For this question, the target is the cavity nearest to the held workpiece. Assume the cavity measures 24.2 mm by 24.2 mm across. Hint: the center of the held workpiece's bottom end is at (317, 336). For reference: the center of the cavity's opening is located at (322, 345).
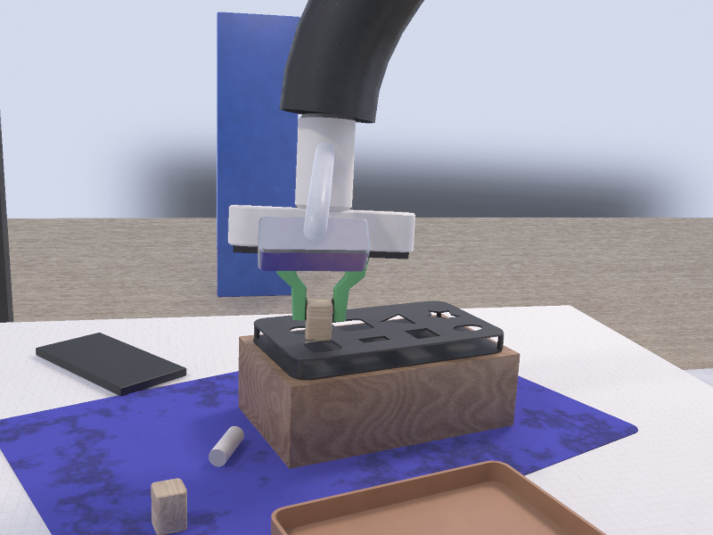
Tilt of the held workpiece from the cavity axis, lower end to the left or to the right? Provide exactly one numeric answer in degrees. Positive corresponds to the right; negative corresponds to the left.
-1
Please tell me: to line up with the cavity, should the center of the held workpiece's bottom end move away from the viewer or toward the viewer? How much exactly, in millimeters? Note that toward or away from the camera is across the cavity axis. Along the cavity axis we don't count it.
Hard to tell from this view: probably between 6.0 mm toward and 4.0 mm away. A closer look or another angle would help.
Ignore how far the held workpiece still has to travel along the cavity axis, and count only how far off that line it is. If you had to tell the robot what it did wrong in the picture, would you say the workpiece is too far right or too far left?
I'd say it's too far left.
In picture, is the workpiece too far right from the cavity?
No
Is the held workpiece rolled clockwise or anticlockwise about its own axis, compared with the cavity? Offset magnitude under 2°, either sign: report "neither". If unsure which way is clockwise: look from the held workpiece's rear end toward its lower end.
clockwise
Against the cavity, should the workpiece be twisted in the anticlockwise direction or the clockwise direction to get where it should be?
anticlockwise
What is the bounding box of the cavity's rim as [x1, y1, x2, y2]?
[302, 339, 343, 352]
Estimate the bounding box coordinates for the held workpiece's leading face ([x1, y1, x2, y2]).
[305, 332, 330, 340]
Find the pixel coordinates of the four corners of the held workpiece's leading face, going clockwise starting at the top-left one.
(305, 332), (329, 333), (330, 340), (306, 340)
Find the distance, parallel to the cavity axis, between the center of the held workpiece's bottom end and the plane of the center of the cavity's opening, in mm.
6.9 mm
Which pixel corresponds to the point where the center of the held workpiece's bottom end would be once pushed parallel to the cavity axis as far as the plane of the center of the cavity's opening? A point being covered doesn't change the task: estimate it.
(317, 345)
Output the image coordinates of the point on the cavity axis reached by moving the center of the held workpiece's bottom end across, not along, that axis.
(322, 337)
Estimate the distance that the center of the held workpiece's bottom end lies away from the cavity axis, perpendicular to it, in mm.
3.9
